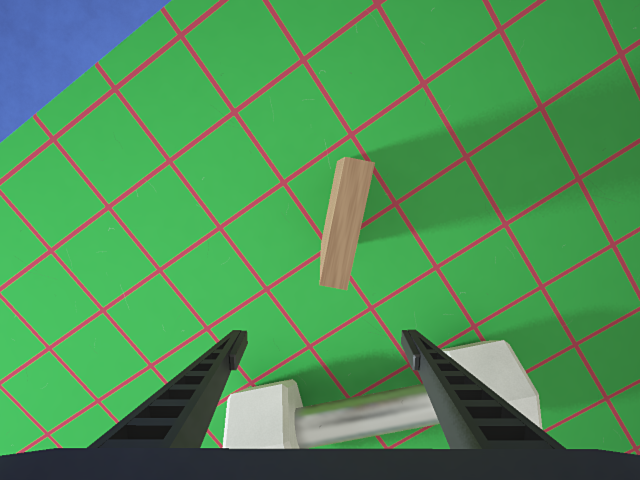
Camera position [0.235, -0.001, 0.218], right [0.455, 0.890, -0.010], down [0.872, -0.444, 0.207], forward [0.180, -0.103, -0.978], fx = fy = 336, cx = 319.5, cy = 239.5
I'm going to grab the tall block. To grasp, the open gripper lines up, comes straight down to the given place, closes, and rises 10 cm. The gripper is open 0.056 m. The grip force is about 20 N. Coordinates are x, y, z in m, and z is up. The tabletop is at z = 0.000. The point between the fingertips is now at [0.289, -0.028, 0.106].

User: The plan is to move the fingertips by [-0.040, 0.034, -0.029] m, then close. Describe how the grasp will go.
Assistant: It's held firmly, and lifts cleanly.

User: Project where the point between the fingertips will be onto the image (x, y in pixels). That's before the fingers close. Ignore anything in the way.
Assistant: [352, 192]

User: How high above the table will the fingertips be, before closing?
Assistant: 0.076 m

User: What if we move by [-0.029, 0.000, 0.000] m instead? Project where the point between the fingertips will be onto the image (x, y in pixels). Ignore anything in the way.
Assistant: [286, 268]

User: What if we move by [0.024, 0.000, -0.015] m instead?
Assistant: [350, 366]

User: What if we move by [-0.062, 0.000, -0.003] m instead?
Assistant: [242, 184]

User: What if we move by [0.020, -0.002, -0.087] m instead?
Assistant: [335, 296]

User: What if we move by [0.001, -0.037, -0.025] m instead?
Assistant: [251, 346]

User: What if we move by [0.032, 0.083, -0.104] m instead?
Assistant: [457, 247]

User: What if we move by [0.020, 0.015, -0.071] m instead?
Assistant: [362, 295]

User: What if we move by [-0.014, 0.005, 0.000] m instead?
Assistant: [320, 298]
